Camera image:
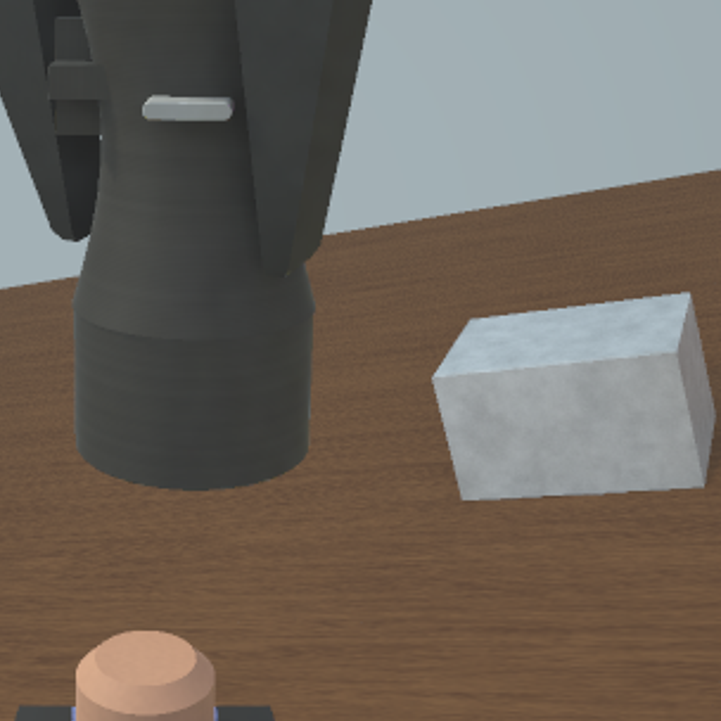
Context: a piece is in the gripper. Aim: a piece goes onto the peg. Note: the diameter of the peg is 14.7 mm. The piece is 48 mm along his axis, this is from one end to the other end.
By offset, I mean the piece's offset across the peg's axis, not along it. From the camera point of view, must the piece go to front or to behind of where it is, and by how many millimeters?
To front, 3.9 mm
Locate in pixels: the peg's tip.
(145, 657)
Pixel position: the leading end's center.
(191, 442)
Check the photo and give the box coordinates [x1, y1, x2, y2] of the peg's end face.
[94, 630, 196, 685]
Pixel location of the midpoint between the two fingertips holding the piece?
(181, 248)
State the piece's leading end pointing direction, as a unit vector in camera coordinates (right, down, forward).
[0.00, 0.97, 0.24]
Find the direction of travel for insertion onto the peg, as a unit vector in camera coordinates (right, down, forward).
[0.00, 0.97, 0.25]
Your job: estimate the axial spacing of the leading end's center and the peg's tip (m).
0.0226
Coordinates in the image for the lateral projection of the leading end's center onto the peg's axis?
(146, 457)
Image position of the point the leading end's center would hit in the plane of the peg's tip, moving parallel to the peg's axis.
(189, 638)
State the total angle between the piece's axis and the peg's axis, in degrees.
0.3
